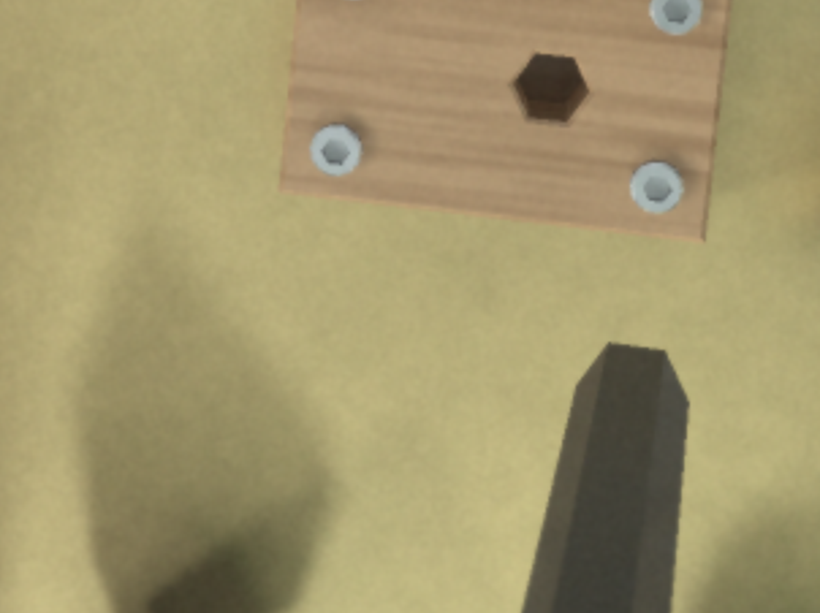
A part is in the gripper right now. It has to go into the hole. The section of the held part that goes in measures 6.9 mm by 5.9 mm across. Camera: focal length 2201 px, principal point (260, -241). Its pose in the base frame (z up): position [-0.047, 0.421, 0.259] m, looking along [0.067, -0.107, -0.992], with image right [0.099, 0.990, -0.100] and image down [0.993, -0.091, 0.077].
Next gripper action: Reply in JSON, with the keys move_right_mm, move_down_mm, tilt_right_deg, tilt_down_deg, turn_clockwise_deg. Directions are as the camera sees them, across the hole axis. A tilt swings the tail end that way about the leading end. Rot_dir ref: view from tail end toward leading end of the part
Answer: {"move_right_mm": -2.3, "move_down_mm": 0.7, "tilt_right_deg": 7, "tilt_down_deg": 1, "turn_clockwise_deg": 1}

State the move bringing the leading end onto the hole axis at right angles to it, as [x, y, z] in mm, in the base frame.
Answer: [0.5, -2.4, 0.0]

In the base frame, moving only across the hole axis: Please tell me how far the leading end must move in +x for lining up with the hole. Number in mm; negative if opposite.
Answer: 0.5

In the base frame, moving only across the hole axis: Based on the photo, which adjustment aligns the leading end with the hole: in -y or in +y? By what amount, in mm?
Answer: -y, 2.4 mm

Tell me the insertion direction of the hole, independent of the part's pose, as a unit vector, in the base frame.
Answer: [0.00, 0.00, -1.00]

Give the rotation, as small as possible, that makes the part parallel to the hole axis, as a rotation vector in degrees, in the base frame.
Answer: [-7, 2, 0]

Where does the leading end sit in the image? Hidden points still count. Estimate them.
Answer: (632, 391)

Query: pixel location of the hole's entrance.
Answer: (551, 88)

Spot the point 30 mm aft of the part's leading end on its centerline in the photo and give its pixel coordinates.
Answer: (598, 599)

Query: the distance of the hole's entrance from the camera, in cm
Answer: 22.4 cm

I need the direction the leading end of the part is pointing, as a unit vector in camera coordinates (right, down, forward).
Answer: [0.22, -0.05, 0.97]

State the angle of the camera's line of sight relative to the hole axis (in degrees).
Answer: 13.0 degrees

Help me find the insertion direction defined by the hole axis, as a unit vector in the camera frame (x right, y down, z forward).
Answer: [0.10, -0.08, 0.99]

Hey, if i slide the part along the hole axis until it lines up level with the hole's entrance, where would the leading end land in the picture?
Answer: (575, 82)

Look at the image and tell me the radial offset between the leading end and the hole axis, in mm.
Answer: 2.4 mm
